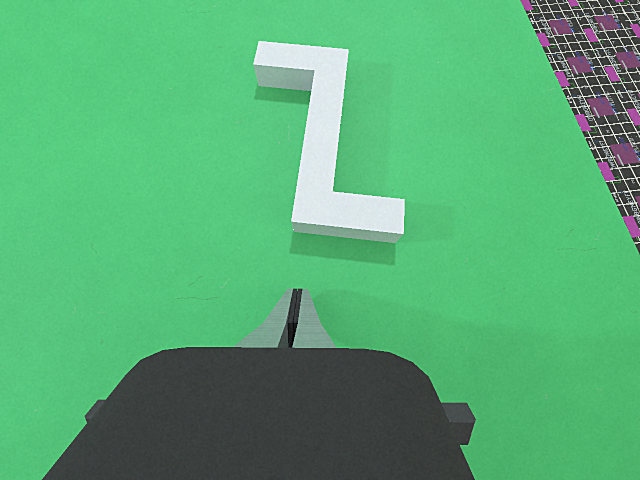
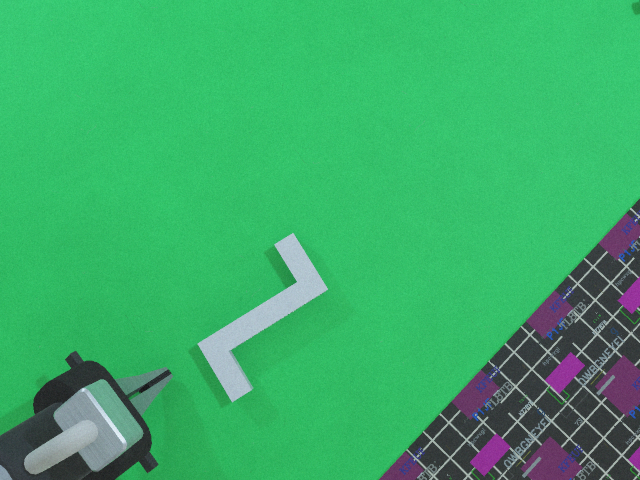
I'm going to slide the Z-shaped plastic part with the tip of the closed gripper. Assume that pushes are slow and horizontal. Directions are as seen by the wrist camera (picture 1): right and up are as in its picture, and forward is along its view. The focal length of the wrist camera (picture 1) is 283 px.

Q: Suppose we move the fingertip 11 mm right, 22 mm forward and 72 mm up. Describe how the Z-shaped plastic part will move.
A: It slides along with almost no turn.
